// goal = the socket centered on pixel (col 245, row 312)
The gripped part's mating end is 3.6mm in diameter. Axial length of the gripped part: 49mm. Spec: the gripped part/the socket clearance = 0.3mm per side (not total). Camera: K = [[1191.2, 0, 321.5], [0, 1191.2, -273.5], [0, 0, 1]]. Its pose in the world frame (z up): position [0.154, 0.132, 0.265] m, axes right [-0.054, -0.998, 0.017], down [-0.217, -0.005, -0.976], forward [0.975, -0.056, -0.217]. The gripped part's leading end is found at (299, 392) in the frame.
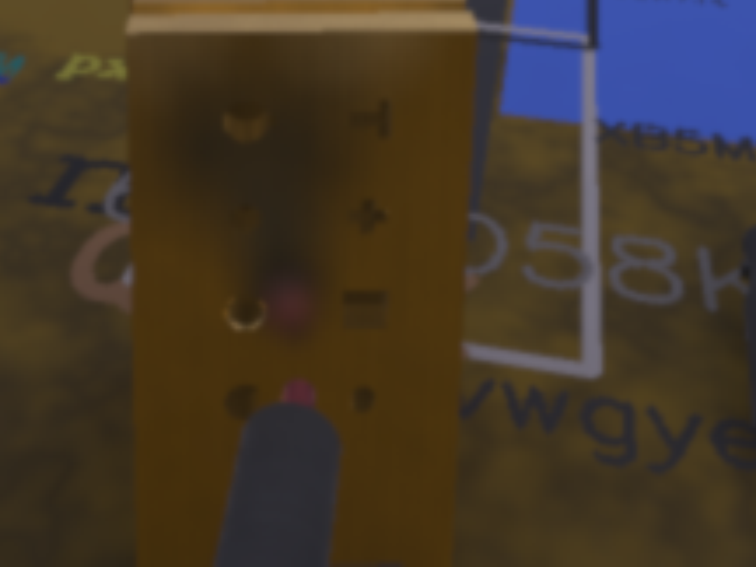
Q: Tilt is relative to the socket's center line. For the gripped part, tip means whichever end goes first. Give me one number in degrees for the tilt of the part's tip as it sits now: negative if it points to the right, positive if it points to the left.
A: -9°
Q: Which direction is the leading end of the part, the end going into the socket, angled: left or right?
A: right
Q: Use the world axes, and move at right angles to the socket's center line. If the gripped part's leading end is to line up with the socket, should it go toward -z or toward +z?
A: +z
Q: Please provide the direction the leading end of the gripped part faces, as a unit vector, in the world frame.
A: [0.99, -0.15, -0.01]
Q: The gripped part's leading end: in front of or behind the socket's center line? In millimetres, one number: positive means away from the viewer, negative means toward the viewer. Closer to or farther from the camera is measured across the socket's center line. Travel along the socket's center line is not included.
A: 6.8
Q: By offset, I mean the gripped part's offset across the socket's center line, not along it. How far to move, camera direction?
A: 6.8 mm toward the camera.
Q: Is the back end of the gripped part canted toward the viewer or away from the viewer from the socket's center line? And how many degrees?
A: toward, 1°
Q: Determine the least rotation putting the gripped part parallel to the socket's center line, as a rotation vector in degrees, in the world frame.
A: [0, 0, 9]
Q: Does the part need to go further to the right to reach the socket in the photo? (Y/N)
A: N
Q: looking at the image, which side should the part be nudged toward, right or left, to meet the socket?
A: left
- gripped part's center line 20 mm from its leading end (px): (274, 549)
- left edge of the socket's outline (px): (227, 313)
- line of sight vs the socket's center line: 39°
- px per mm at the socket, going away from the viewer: 7.6
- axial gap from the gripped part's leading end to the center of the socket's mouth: 4.8 mm
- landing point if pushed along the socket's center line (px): (297, 361)
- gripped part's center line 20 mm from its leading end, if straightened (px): (306, 552)
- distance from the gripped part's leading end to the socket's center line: 9.0 mm
